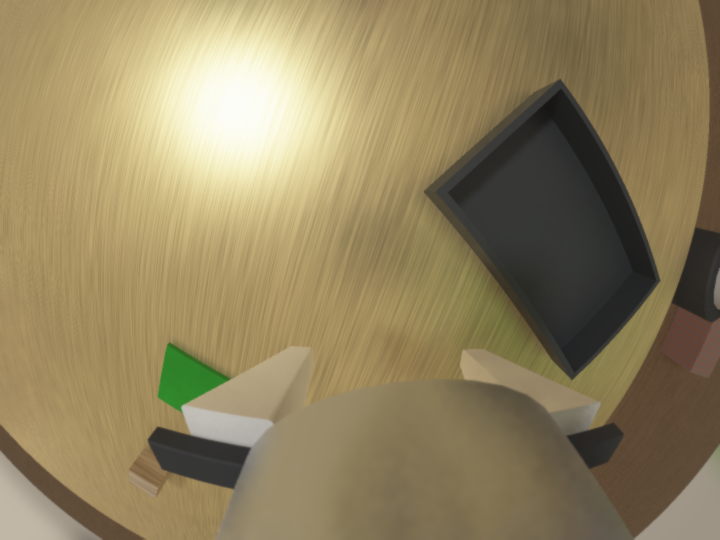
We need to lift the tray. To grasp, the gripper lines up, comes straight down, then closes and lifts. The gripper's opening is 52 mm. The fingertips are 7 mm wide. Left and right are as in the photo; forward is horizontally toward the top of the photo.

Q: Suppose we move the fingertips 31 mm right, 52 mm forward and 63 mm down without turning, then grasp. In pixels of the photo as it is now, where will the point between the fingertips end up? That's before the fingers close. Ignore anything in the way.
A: (443, 199)

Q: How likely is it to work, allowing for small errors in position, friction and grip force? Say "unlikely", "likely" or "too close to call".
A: likely
